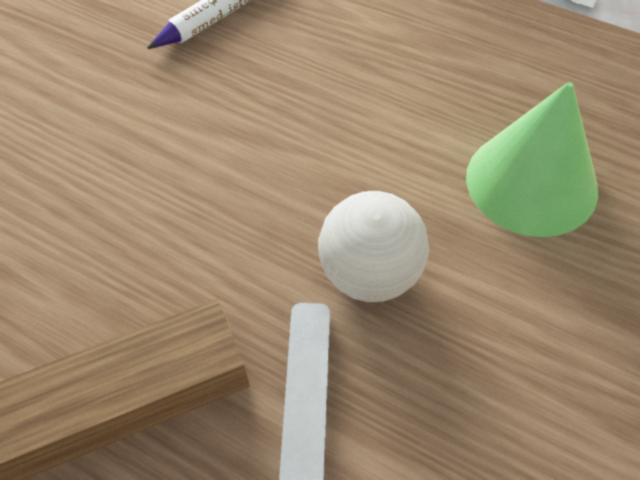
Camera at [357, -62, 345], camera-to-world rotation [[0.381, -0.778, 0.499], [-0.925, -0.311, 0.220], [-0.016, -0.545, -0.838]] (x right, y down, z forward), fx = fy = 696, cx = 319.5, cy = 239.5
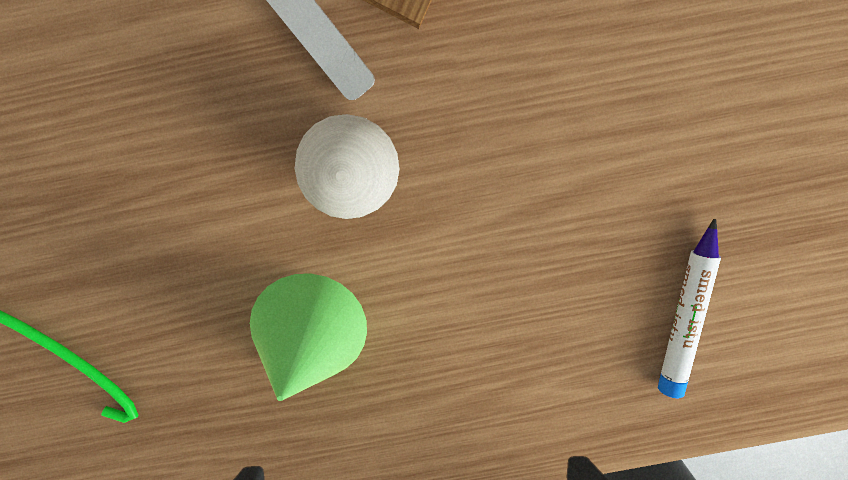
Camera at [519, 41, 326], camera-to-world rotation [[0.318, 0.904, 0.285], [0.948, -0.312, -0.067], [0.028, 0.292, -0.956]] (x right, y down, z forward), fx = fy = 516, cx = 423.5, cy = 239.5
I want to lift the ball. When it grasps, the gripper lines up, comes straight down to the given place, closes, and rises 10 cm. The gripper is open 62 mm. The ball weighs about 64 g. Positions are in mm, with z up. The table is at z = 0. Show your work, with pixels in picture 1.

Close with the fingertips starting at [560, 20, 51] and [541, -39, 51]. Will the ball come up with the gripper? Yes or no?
Open fingertips: [331, 195] and [428, 259]
Their height above the table: 51 mm
Way in: clear.
The fingers overlap it by 8 mm from their tips.
They meet a corner or a slope.
That's too steep for friction to hold.
Answer: No
